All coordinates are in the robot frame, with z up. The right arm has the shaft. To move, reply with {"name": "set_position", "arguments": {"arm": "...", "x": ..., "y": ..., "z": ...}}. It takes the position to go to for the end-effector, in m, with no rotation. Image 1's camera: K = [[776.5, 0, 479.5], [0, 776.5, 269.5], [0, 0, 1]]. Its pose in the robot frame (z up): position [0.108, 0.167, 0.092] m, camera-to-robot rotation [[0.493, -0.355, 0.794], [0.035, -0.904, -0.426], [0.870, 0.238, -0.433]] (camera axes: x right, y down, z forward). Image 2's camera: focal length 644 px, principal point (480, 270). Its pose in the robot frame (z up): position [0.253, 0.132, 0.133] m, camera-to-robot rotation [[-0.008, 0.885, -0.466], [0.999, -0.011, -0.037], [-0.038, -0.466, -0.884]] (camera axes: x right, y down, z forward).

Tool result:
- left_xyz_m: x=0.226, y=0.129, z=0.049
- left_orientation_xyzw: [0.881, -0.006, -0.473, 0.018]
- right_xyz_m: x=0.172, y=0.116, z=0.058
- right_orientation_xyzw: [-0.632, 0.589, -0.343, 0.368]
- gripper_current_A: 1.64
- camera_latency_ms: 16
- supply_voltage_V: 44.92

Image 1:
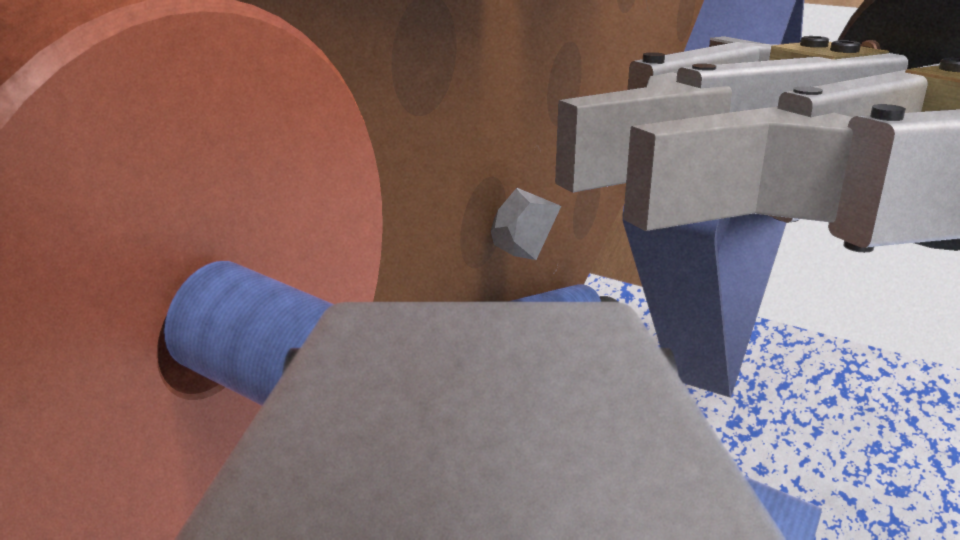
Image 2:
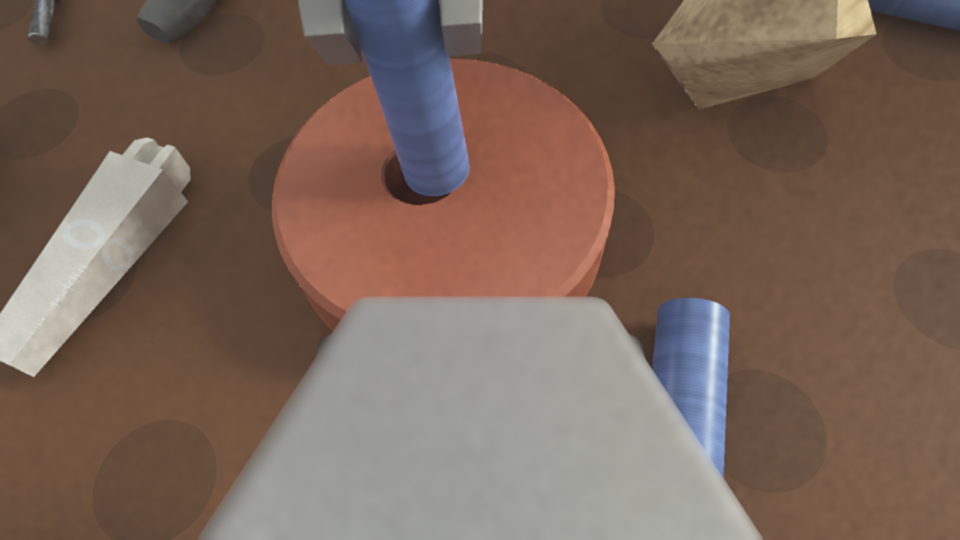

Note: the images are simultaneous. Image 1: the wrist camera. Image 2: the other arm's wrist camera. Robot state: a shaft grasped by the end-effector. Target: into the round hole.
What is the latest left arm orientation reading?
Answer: [0.881, -0.006, -0.473, 0.018]
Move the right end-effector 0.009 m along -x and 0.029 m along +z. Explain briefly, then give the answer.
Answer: Now at x=0.172, y=0.116, z=0.058
Move by x=-0.009, y=0.000, z=0.029
x: 0.172 - 0.009 = 0.163
y: 0.116 + 0.000 = 0.116
z: 0.058 + 0.029 = 0.087
Final answer: {"name": "set_position", "arguments": {"arm": "right", "x": 0.163, "y": 0.116, "z": 0.087}}
